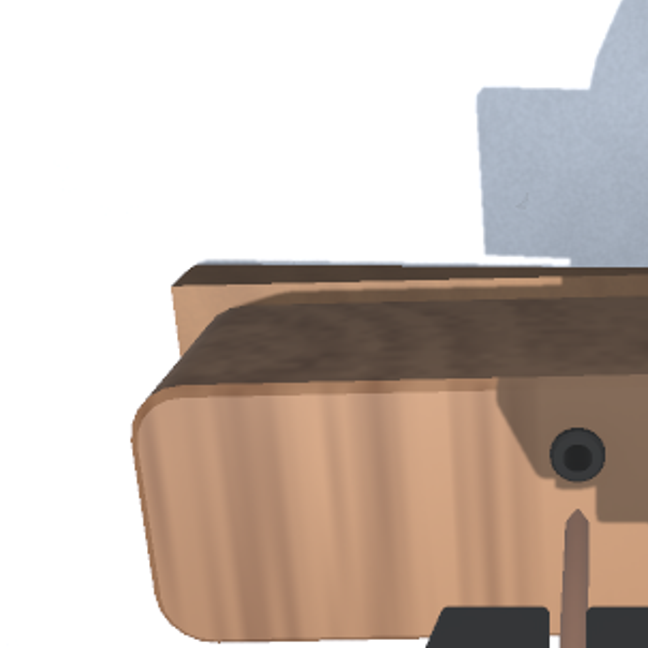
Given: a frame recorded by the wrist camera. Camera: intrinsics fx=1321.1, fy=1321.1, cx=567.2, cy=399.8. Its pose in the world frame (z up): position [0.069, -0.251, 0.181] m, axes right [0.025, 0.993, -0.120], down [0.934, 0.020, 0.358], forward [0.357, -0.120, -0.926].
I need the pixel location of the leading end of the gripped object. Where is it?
(577, 510)
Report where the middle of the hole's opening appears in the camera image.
(577, 458)
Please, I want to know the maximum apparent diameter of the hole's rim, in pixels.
30 px
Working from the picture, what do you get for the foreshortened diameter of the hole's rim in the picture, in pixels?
27 px
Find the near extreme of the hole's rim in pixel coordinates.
(577, 444)
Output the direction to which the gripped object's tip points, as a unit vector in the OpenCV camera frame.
[0.02, -0.35, 0.94]
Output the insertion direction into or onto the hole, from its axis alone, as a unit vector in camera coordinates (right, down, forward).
[0.00, -0.36, 0.93]
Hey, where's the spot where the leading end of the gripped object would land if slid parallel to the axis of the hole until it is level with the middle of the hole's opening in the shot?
(577, 478)
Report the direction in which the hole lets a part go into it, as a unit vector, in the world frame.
[0.00, -0.12, -0.99]
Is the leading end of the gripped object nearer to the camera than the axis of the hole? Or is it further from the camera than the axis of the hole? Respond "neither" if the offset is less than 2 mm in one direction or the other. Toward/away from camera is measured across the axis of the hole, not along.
further
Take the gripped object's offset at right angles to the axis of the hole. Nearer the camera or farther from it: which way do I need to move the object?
Nearer the camera.
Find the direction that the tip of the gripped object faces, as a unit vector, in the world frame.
[0.01, -0.10, -1.00]
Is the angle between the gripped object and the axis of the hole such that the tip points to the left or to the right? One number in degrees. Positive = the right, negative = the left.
1
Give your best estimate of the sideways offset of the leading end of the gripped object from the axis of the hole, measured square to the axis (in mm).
2.6 mm
